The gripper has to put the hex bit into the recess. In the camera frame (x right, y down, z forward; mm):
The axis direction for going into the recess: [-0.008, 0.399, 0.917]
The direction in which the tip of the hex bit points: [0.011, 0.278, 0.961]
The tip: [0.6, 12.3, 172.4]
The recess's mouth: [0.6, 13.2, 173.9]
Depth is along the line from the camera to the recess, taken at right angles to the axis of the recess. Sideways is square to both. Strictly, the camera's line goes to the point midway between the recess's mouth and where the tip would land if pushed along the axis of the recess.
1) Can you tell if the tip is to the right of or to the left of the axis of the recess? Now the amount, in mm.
0.0 mm
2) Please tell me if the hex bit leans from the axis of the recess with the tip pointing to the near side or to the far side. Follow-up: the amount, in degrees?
far side, 7°
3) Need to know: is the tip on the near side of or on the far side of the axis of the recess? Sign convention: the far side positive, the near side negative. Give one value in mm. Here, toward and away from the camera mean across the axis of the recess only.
+0.1
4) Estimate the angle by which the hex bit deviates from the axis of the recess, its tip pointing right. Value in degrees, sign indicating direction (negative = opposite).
+1
